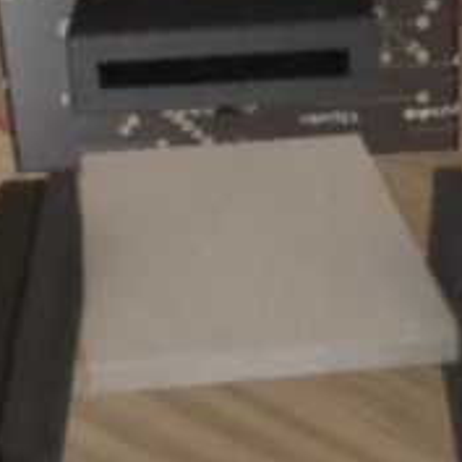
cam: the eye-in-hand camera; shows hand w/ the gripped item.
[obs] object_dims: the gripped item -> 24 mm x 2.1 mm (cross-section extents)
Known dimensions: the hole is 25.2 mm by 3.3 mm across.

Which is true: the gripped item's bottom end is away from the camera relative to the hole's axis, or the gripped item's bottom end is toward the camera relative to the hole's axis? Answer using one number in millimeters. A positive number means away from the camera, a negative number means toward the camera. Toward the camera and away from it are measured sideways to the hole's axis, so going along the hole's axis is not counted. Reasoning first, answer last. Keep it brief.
Leading end at (222, 154), hole at (223, 69)
Gap along the axis ≈ 17.9 mm
Pushed straight in, it lands at (225, 64)
Its miss has a component of 4.7 px toward the camera
Scale that way ≈ 9.09 px/mm
Offset = 4.7 / 9.09 = 0.5 mm
Answer: -0.5
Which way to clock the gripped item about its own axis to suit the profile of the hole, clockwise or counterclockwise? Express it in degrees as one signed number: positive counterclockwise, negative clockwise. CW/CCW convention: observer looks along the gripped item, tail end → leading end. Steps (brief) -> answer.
Across its leading end, its midline runs from (83, 164) to (358, 144)
Matched to the hole, that would run from (83, 169) to (358, 138)
So it's rolled about 3° clockwise
Answer: 3
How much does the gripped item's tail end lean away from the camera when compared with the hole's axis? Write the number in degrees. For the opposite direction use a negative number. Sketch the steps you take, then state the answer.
If it were straight, the gripped item would be seen about 29° from end-on
It's seen about 25° from end-on
Its tail end leans 29 - 25 = 4° toward the camera, so its leading end points away from the camera
Answer: -4
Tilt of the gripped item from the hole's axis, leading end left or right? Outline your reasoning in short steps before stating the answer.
Leading end at (222, 154)
30 mm back along its center line: (272, 347)
If it were straight, that would be at (214, 381)
The difference has a component of 56.1 px right
At about 15.35 px/mm, that's 56.1 / 15.35 = 3.7 mm
Its tail end leans asin(3.7 / 30) = 7° that way, so its leading end points left
Answer: left
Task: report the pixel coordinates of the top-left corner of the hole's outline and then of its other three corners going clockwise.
(95, 61), (349, 47), (350, 77), (99, 90)
